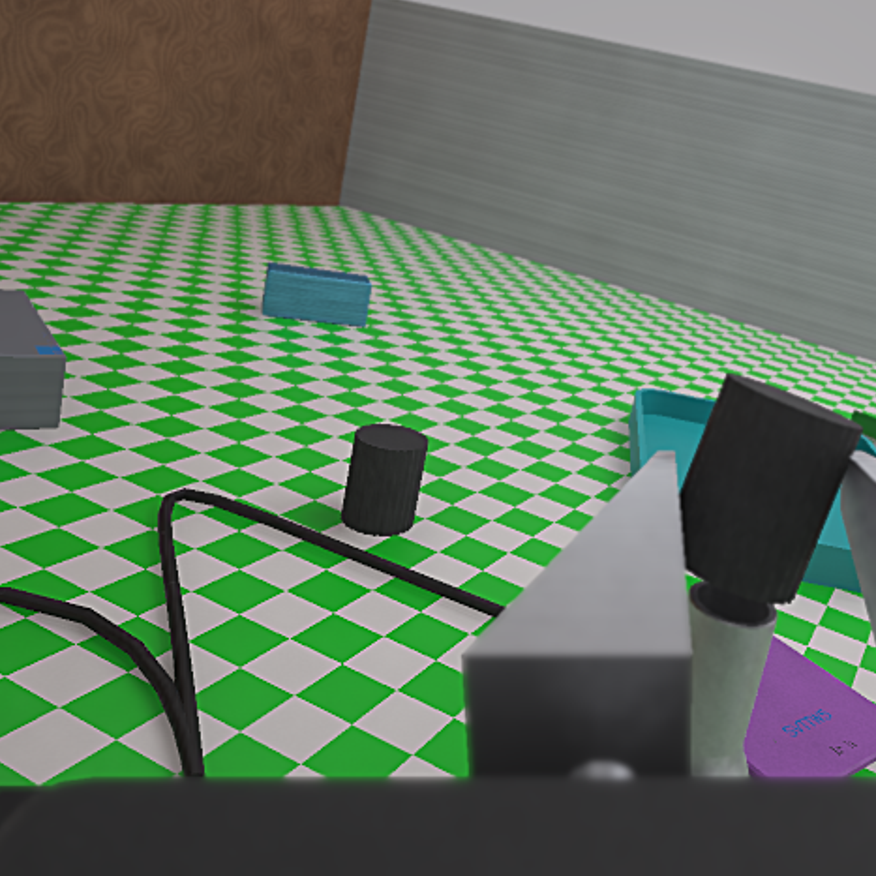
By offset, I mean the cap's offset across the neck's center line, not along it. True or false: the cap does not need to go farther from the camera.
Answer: True
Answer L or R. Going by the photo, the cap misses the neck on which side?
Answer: L
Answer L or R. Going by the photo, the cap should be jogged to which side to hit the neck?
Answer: R
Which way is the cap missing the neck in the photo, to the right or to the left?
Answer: It's missing it to the left.
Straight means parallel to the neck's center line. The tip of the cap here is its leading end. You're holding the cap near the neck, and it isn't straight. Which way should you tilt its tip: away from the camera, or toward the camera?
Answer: away
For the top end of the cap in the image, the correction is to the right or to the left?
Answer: left
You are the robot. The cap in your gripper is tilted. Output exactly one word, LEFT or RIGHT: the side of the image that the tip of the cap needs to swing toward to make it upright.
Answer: RIGHT
